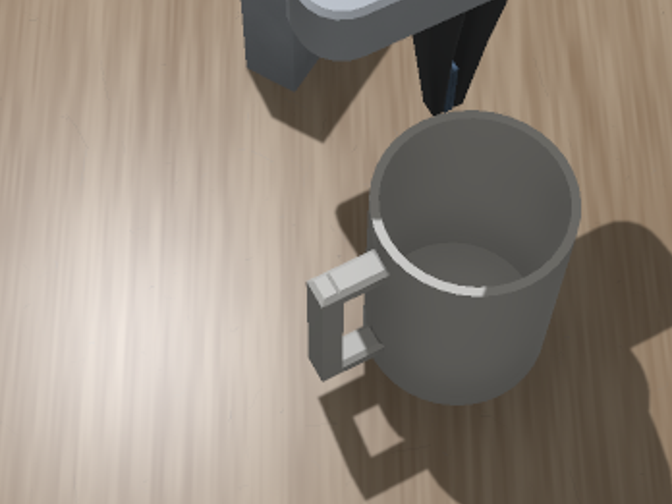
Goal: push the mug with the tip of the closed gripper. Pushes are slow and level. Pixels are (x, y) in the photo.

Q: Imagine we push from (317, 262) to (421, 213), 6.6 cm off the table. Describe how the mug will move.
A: It slides, and turns clockwise by about 30° (seen from above).
